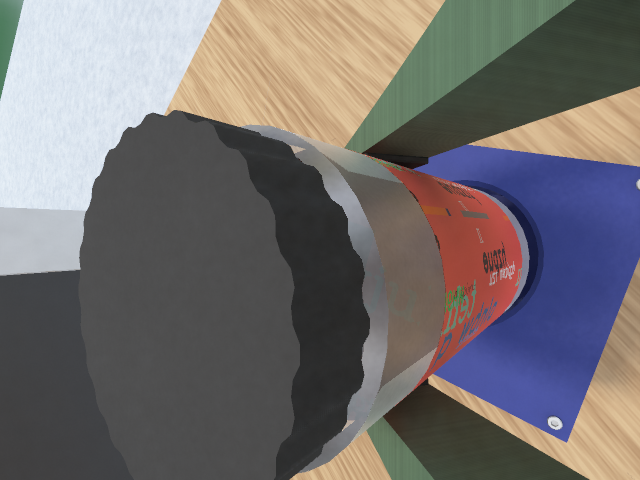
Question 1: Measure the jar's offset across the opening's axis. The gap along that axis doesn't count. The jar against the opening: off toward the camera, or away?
toward the camera
